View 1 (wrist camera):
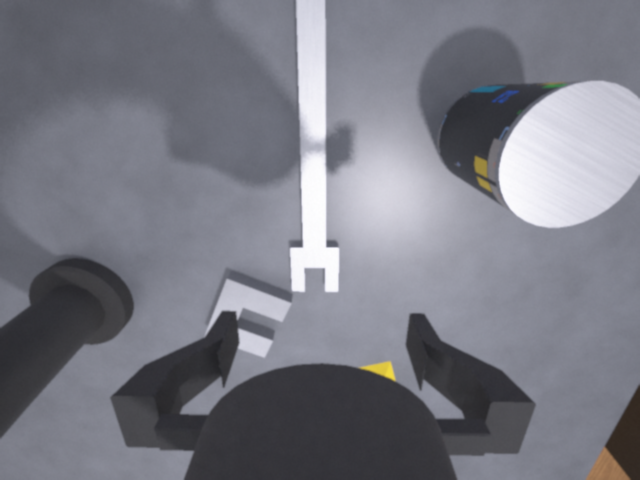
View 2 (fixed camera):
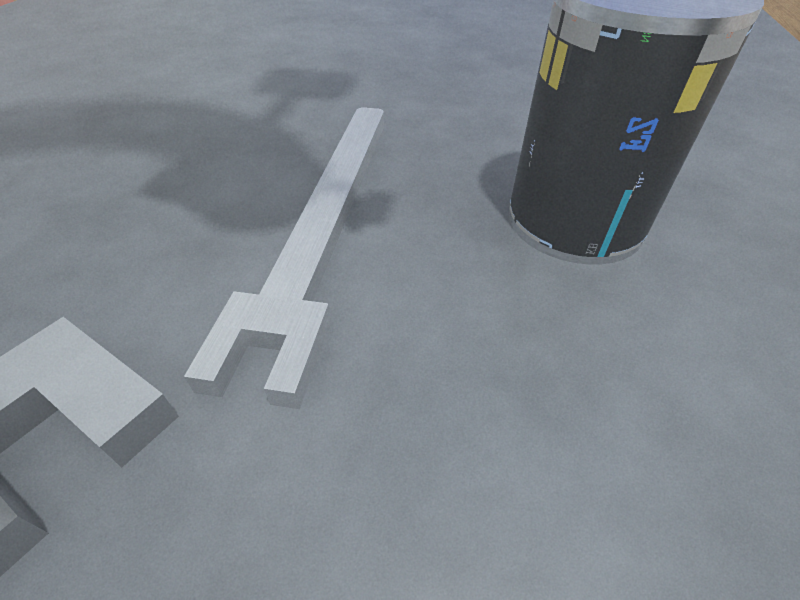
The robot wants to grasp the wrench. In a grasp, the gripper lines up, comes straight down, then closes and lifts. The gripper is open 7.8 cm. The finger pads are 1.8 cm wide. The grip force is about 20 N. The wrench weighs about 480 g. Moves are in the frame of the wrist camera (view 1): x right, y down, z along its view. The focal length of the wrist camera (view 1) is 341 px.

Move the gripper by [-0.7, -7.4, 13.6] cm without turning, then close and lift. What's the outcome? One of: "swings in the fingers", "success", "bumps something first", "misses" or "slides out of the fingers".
success

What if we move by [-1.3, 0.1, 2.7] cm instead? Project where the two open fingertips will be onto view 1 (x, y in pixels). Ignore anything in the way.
[226, 316] and [370, 318]

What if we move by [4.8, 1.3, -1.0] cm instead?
[344, 363] and [525, 366]

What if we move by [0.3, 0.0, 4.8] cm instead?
[261, 306] and [391, 308]

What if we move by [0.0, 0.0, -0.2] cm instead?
[237, 328] and [408, 330]

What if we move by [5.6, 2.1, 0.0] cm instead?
[359, 371] and [529, 374]

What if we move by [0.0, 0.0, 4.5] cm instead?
[256, 307] and [387, 309]

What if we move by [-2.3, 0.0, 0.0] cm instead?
[188, 327] and [357, 329]
